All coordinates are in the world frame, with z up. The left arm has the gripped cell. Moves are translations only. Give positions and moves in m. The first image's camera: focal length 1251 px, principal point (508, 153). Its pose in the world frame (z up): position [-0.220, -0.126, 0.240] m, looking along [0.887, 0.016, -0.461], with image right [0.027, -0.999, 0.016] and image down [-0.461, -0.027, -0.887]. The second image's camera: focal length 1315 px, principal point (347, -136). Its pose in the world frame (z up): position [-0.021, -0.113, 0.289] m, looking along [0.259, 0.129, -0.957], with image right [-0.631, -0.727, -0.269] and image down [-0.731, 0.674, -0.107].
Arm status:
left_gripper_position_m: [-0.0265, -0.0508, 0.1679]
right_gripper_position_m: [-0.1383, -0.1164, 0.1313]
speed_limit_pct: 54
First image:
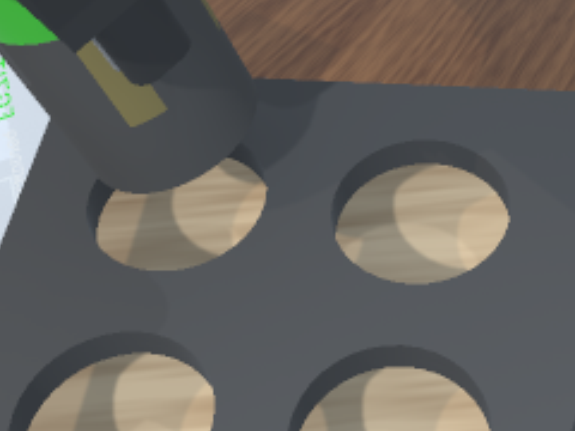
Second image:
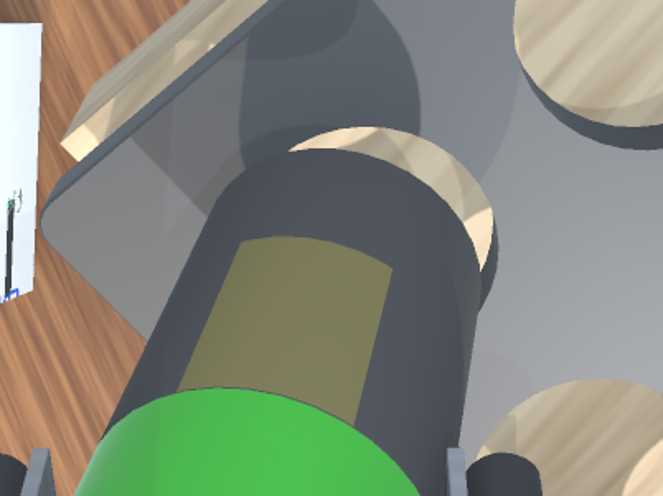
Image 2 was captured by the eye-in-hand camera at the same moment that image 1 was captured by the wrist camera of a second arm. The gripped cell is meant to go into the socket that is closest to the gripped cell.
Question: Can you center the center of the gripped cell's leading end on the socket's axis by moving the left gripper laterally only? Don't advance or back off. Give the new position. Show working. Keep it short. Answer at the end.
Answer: Now at [-0.0265, -0.0508, 0.1679]
Move by [-0.0056, 0.0013, -0.0024]
x: -0.0265 - 0.0056 = -0.0321
y: -0.0508 + 0.0013 = -0.0495
z: 0.1679 - 0.0024 = 0.1655
Final answer: [-0.0321, -0.0495, 0.1655]
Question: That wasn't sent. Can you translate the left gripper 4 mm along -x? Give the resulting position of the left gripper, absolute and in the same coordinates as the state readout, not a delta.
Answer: [-0.0305, -0.0508, 0.1679]
